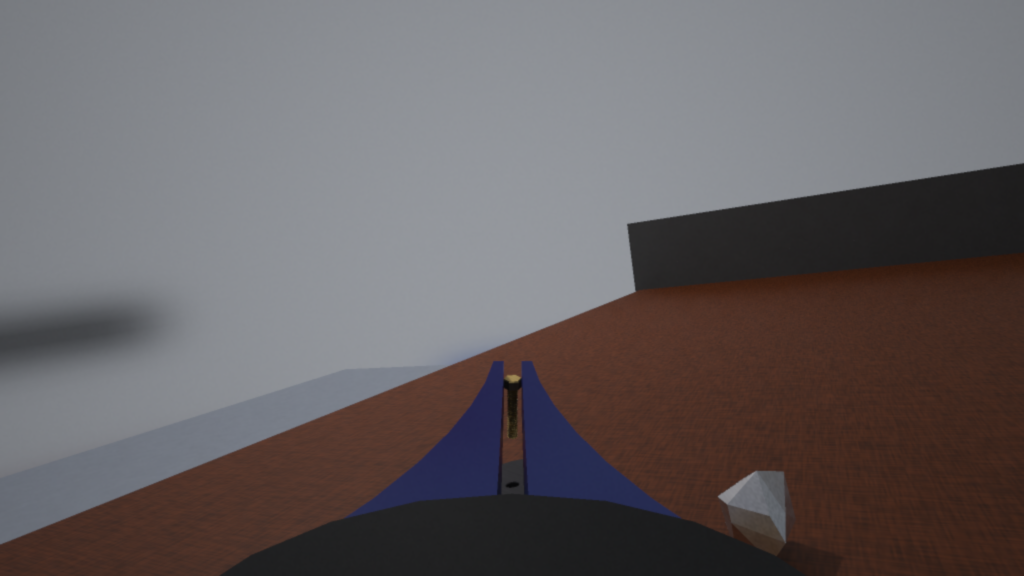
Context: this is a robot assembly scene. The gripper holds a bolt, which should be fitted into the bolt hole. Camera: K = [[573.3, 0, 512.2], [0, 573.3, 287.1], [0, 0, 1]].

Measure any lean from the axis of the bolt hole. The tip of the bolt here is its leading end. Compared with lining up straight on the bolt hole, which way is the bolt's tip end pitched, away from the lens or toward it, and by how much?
Away from the lens, 13°
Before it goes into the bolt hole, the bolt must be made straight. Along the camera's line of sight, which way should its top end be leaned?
Away from the camera
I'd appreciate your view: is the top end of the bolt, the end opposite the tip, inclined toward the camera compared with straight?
Yes
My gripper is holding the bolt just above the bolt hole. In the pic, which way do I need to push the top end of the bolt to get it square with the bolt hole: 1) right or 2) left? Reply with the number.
2
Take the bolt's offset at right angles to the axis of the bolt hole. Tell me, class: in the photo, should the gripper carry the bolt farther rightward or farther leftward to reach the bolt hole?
It should carry it farther leftward.
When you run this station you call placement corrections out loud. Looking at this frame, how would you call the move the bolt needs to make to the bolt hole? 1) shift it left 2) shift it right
1
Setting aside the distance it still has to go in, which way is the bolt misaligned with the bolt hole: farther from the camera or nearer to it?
Farther
